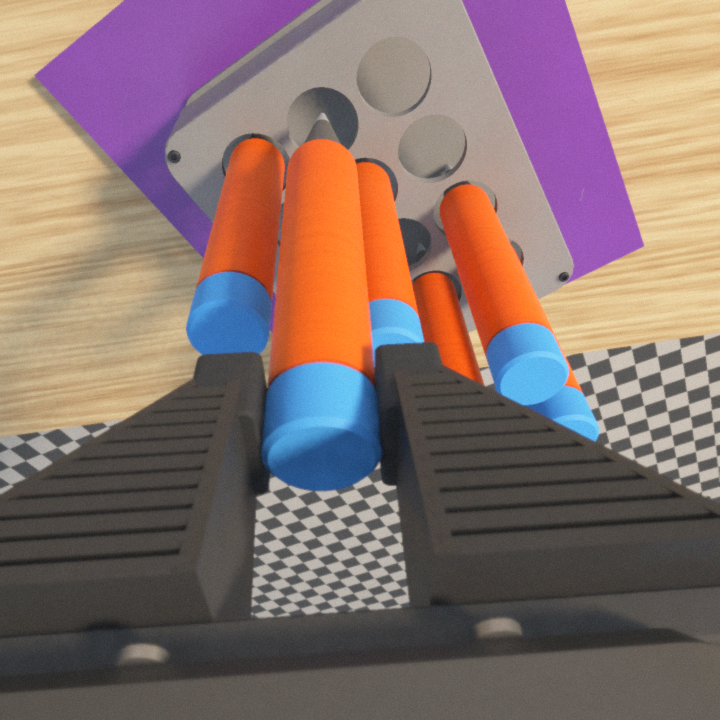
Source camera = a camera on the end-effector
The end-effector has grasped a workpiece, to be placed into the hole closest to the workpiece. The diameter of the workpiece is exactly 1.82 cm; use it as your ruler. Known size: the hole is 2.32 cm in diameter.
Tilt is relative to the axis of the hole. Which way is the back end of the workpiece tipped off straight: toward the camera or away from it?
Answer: The back end is tipped away from the camera.

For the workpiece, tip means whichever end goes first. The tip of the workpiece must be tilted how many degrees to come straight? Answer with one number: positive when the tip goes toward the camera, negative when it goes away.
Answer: -3°

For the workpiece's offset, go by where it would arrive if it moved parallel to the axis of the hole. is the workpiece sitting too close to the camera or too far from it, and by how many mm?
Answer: too close to the camera, 5.7 mm

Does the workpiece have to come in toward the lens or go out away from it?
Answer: out

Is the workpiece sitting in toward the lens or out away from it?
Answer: in
